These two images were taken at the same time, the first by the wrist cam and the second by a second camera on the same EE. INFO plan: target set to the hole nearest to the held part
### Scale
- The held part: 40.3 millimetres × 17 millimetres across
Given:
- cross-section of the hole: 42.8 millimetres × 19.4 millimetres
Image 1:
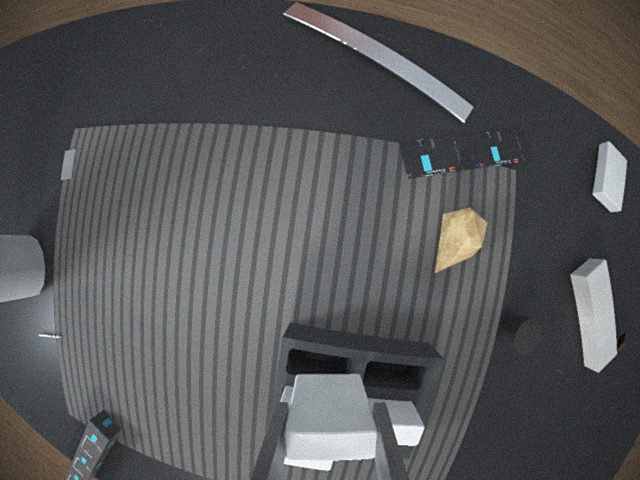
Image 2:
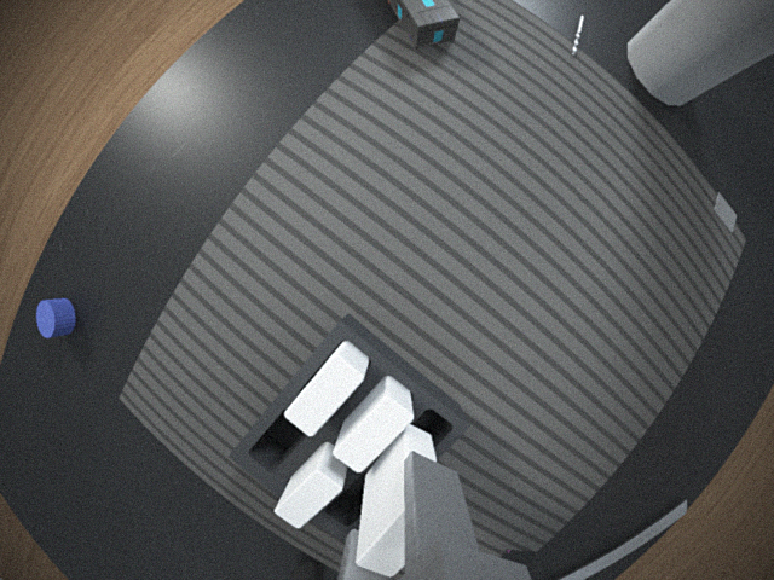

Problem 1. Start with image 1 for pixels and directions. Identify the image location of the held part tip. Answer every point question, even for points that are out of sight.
[328, 386]
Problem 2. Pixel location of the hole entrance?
[318, 366]
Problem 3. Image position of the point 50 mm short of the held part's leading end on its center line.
[330, 429]
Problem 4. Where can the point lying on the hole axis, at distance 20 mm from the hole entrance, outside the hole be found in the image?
[317, 379]
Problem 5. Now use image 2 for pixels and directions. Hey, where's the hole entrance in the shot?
[416, 443]
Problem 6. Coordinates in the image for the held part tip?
[397, 457]
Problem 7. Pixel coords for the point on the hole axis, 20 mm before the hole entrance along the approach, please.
[418, 461]
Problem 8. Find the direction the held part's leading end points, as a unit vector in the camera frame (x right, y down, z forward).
[0.01, -0.08, 1.00]
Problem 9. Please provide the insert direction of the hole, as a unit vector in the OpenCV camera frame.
[0.02, -0.04, 1.00]
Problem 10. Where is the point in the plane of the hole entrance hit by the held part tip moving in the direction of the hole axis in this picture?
[397, 446]
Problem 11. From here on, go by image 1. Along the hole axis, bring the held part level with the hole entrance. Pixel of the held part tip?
[328, 377]
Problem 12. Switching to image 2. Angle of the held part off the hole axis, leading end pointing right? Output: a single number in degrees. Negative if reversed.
0
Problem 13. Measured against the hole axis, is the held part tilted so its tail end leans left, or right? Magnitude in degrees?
0°
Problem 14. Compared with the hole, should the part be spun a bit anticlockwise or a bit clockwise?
clockwise
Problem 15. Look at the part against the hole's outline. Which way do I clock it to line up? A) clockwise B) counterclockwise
A
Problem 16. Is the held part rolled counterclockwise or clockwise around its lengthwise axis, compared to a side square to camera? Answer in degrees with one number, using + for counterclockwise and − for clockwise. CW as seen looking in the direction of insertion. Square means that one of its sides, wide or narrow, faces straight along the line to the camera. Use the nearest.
-32
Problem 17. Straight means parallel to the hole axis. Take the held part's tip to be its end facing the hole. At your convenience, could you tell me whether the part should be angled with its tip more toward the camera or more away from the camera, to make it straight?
Away
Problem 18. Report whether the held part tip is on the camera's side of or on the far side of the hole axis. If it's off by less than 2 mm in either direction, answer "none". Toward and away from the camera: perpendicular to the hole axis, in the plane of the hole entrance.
none
